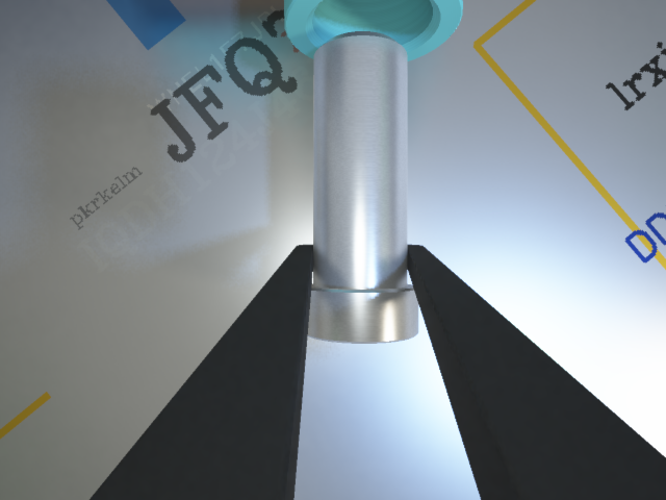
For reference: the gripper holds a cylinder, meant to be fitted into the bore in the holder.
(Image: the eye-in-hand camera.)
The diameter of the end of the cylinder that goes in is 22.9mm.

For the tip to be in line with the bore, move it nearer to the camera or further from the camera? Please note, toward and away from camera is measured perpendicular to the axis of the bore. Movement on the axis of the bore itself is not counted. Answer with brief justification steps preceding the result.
Tip at x=360, y=51, bore at x=372, y=28
Gap along the axis ≈ 2.8 mm
Pushed straight in, it lands at x=359, y=40
Its miss has a component of 11.0 px further from the camera
Scale that way ≈ 2.29 px/mm
Offset = 11.0 / 2.29 = 4.8 mm
Final answer: nearer
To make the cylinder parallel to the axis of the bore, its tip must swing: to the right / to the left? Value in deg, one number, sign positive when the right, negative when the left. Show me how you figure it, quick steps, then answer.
Tip at x=360, y=51
50 mm back along its center line: x=360, y=254
If it were straight, that would be at x=366, y=254
The difference has a component of 6.4 px to the left
At about 4.13 px/mm, that's 6.4 / 4.13 = 1.5 mm
Its back end leans asin(1.5 / 50) = 2° that way, so its tip points to the right
Final answer: -2
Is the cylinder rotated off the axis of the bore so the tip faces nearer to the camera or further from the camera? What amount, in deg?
2° nearer
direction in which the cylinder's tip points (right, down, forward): [0.00, -1.00, 0.01]
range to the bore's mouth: 11.3 cm
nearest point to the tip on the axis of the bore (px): x=372, y=39
